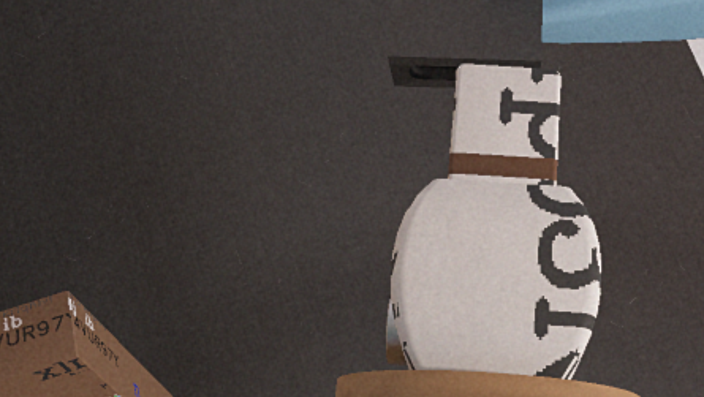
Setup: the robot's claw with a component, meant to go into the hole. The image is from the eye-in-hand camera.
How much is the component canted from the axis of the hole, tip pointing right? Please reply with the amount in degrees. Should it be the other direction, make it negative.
2
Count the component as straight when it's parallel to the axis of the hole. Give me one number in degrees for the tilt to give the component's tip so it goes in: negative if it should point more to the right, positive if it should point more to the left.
+2°
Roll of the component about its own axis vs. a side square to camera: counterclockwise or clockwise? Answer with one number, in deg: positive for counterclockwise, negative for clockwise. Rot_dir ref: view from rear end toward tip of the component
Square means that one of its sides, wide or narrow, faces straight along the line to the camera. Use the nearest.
0
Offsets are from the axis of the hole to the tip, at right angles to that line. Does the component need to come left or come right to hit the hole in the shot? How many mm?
Left, 5 mm
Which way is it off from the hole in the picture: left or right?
Right
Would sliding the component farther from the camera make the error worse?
No
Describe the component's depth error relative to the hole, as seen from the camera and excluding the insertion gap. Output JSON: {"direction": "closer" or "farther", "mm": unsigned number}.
{"direction": "closer", "mm": 6}
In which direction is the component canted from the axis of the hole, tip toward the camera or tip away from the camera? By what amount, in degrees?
Away, 7°
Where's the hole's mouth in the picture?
(465, 74)
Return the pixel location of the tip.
(509, 71)
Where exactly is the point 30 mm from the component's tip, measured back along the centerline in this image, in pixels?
(494, 309)
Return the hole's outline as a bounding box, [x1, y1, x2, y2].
[409, 65, 521, 82]
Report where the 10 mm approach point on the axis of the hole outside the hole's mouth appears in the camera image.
(462, 149)
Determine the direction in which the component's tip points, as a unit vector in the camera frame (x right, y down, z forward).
[0.06, -0.96, 0.28]
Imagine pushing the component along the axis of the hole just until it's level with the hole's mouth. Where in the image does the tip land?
(509, 54)
